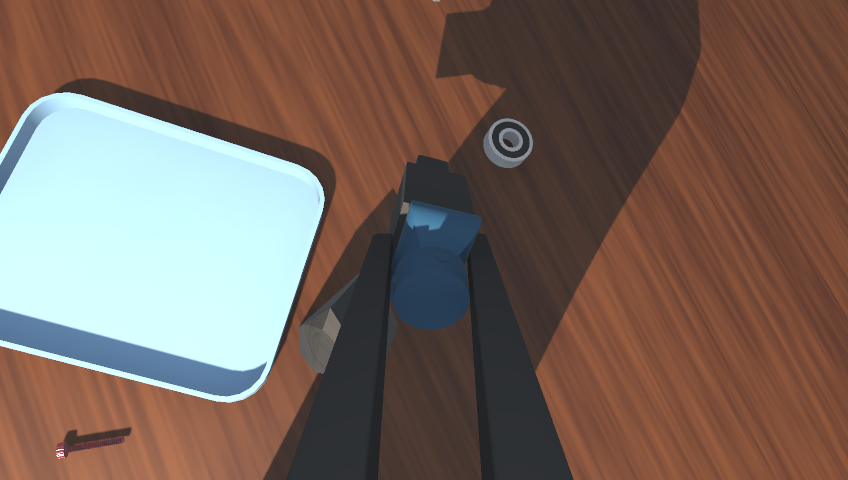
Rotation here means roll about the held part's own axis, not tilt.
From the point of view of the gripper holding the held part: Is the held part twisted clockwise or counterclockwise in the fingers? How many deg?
clockwise, 16 deg

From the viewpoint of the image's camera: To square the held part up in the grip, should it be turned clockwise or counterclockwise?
counterclockwise

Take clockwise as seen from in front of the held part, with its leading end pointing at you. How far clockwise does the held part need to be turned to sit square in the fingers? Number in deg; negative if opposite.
16
